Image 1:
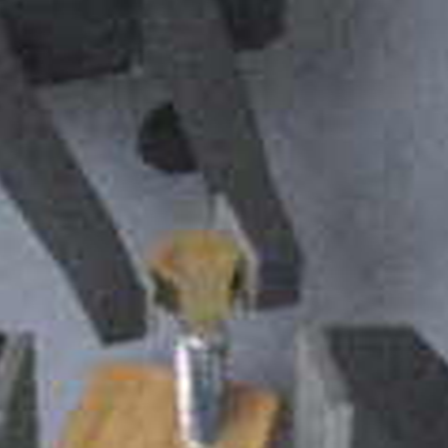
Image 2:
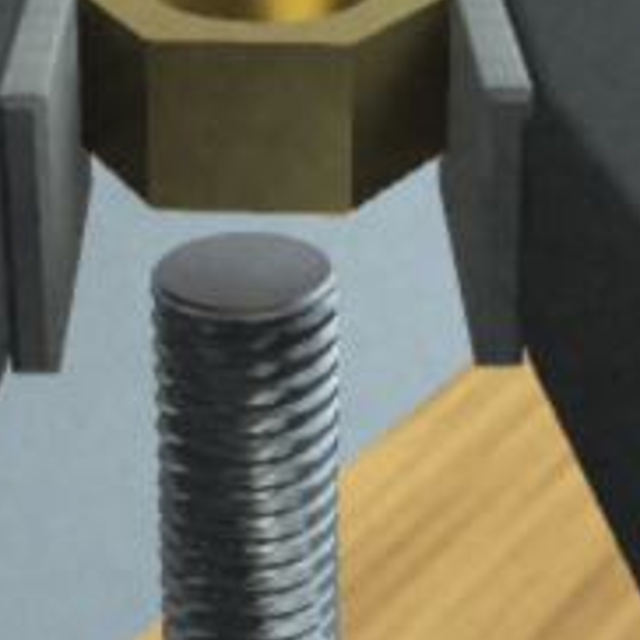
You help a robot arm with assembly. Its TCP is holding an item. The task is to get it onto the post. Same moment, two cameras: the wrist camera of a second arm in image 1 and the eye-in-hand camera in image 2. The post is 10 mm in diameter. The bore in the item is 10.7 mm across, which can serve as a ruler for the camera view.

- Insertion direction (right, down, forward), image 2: [0.01, 0.93, 0.36]
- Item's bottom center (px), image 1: (194,290)
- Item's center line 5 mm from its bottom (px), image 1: (194,270)

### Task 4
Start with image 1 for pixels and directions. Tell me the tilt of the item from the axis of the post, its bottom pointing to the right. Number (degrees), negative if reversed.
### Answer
1
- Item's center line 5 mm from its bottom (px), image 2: (261,54)
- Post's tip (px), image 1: (202,325)
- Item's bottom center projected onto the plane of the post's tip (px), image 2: (264,288)
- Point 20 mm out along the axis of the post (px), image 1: (204,247)
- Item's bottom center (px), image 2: (262,150)
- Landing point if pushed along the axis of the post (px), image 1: (193,318)
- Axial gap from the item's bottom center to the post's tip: 7.6 mm
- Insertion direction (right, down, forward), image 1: [0.00, 0.66, 0.75]

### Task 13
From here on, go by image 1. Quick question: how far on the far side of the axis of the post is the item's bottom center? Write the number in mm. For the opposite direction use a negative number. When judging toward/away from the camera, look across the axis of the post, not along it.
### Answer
1.9

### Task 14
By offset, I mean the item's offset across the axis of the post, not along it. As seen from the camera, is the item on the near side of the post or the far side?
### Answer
far
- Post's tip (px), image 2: (244,268)
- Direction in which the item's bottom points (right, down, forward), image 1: [0.01, 0.65, 0.76]
